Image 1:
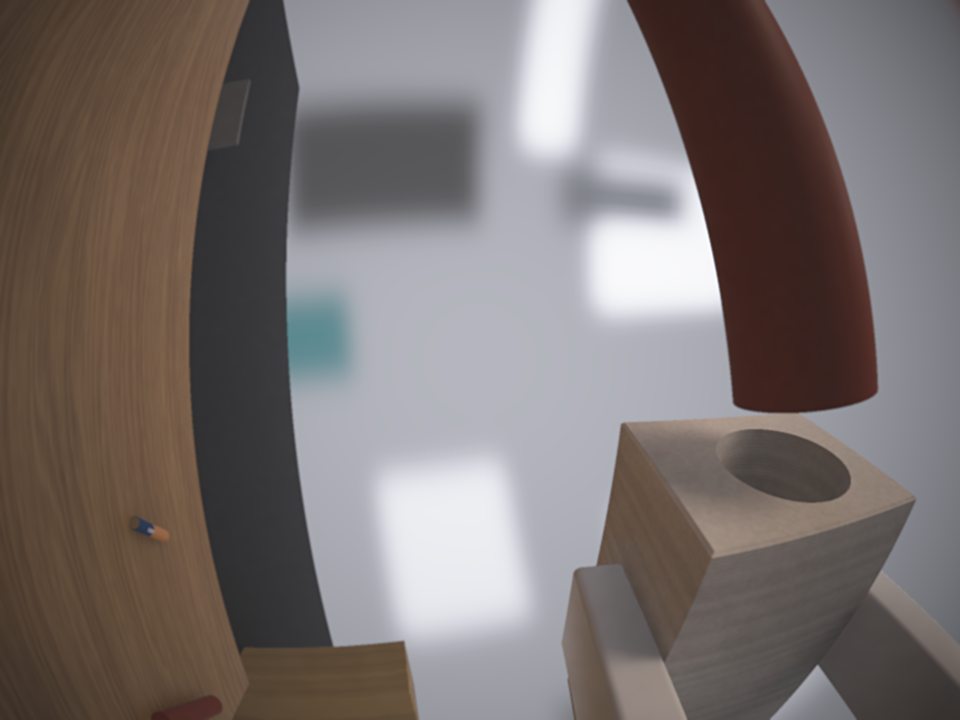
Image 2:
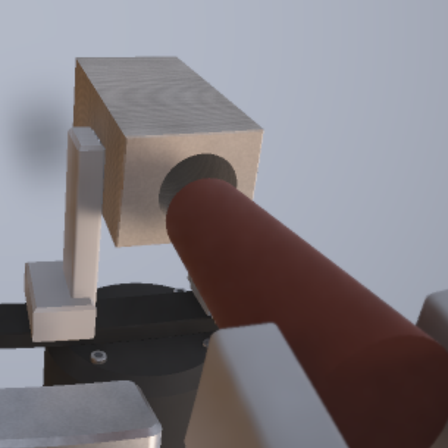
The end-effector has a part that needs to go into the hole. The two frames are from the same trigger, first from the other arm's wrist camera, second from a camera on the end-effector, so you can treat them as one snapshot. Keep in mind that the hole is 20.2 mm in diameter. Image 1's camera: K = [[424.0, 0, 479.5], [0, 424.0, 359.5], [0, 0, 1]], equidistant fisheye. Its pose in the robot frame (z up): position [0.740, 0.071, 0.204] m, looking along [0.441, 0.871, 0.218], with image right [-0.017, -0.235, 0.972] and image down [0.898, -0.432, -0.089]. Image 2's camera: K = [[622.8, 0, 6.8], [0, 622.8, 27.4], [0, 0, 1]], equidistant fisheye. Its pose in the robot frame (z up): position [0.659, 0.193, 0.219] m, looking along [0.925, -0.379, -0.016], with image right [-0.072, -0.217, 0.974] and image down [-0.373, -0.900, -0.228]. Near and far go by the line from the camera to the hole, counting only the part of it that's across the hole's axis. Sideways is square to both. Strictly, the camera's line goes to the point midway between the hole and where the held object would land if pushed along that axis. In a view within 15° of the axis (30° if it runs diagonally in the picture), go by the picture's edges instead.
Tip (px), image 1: (805, 394)
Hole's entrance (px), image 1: (784, 460)
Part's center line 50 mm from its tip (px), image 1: (708, 26)
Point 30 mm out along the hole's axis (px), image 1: (824, 226)
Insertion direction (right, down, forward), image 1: [0.00, 0.96, 0.28]
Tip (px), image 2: (206, 219)
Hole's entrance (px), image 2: (198, 192)
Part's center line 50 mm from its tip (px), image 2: (275, 298)
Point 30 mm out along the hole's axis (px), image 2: (247, 258)
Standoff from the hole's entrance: 10 mm
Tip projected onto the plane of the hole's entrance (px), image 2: (192, 199)
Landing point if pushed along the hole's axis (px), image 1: (785, 468)

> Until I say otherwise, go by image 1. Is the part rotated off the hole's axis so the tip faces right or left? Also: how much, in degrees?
Right, 17°

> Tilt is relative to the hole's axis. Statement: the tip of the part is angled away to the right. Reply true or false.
true

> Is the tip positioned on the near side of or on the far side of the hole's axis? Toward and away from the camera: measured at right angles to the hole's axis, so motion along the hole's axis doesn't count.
Near side

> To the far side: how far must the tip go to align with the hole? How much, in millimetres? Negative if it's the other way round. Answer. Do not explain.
2

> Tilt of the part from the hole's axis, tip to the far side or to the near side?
Near side

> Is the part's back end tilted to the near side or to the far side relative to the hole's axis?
Far side

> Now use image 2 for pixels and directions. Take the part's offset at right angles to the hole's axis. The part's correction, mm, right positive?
2 mm
